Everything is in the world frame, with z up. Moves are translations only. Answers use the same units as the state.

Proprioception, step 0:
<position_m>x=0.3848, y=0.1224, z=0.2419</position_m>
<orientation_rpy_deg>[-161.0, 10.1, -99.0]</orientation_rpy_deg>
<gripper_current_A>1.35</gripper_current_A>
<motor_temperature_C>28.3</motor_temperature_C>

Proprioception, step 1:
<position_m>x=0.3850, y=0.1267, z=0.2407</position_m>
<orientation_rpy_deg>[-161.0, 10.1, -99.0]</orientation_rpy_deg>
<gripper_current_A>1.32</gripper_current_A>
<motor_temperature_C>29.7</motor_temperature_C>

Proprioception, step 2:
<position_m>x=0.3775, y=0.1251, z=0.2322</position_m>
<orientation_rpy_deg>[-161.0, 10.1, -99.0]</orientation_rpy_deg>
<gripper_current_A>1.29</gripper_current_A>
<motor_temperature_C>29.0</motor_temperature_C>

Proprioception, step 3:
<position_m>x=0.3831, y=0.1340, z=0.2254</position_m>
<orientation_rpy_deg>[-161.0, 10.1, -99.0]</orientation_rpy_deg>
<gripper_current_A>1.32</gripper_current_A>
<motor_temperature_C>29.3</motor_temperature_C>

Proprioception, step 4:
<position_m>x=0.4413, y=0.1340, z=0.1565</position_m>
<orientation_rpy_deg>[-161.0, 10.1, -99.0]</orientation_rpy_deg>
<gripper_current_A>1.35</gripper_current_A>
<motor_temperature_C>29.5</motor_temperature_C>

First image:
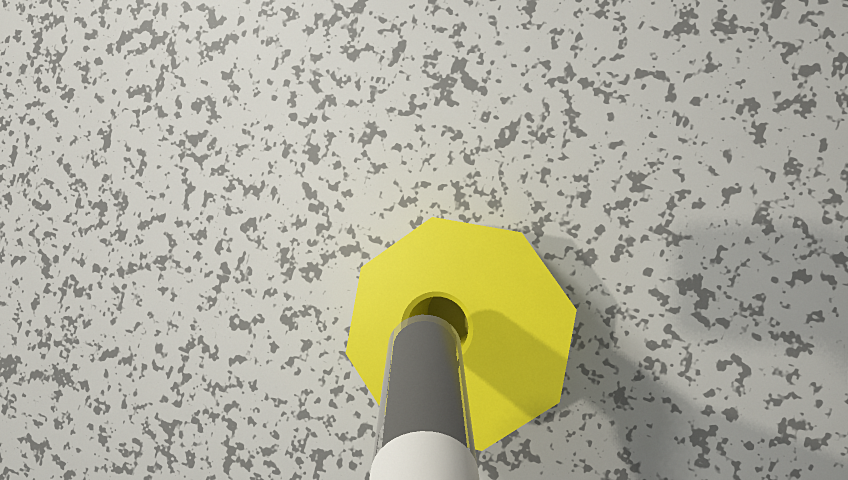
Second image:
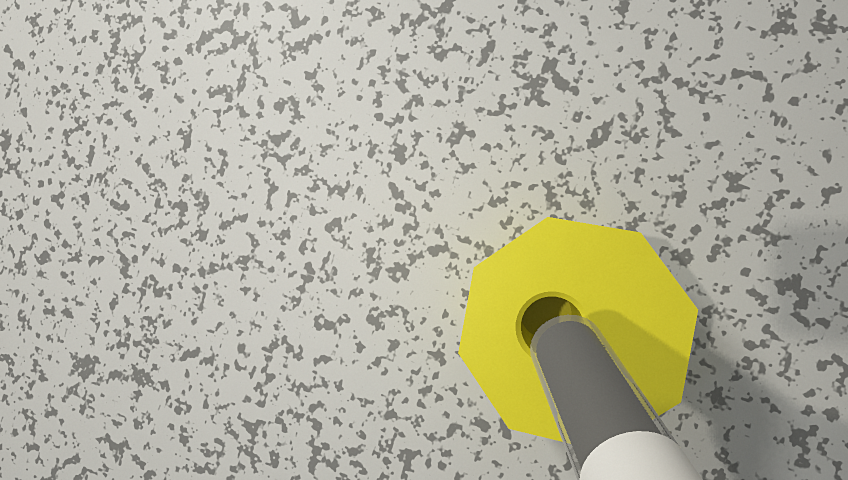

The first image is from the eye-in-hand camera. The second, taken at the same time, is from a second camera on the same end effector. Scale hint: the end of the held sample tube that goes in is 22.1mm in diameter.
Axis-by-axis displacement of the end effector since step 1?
x=0.0563, y=0.0073, z=-0.0842

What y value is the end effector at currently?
0.1340
